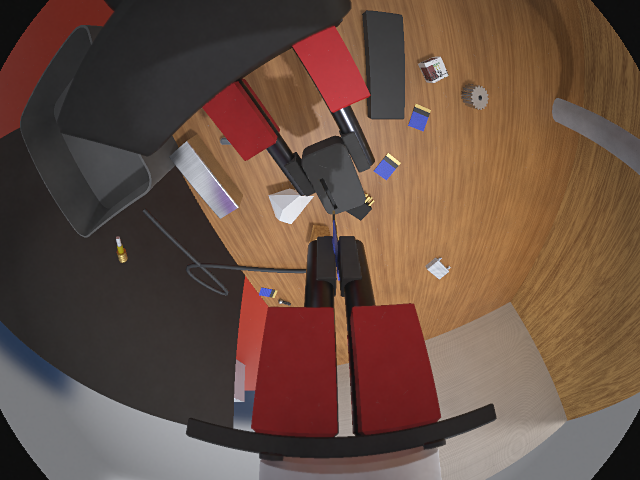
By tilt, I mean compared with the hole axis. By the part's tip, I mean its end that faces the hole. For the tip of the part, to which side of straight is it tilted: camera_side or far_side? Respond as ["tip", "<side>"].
["tip", "far_side"]
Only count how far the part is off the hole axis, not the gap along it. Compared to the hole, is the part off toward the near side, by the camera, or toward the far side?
Toward the far side, 7 mm.
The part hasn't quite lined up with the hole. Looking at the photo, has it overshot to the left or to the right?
It has overshot to the right.
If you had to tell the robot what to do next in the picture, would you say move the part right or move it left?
I'd say move it left.
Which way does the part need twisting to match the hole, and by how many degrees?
Counterclockwise, 15°
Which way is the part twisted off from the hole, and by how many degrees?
Clockwise, 15°
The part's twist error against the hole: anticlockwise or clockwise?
The twist error is clockwise.
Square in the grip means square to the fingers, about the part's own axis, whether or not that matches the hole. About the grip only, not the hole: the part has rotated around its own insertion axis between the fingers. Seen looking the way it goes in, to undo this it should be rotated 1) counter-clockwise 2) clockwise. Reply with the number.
2
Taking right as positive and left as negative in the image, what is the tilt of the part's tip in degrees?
3°
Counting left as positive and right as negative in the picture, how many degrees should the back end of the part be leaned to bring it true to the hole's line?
-3°
